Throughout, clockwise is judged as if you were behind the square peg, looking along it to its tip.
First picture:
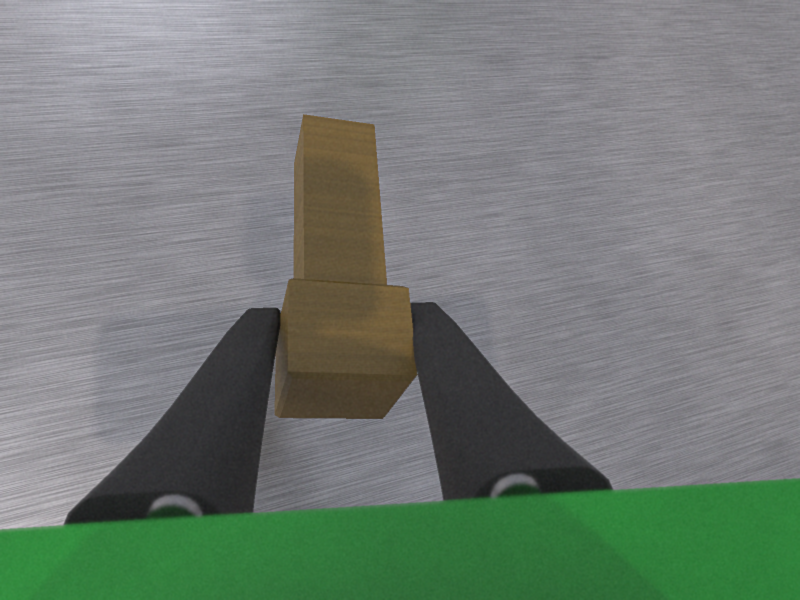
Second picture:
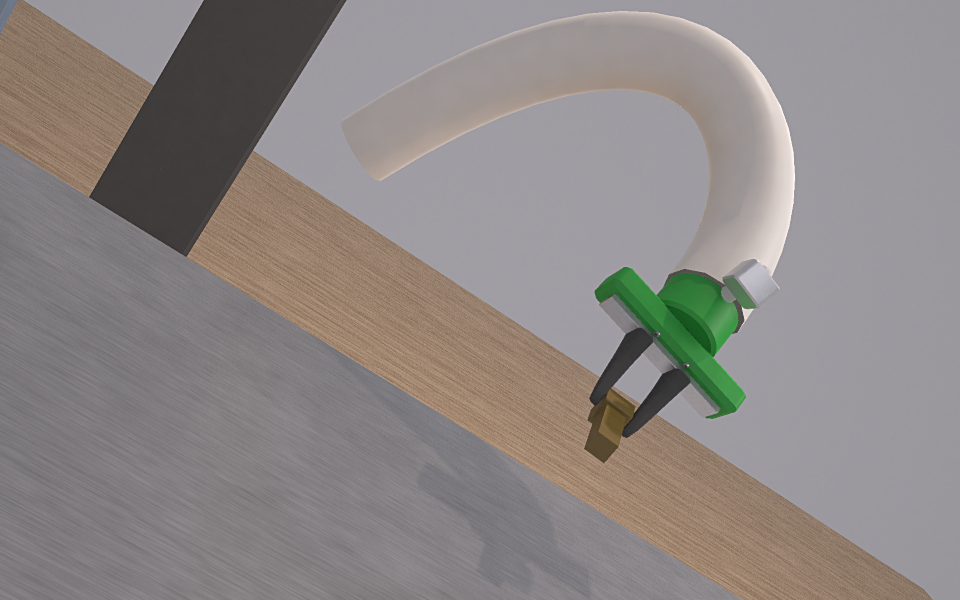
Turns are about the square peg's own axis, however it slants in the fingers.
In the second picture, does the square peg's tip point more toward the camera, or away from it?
toward

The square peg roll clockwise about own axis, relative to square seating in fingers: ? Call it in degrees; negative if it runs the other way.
+12
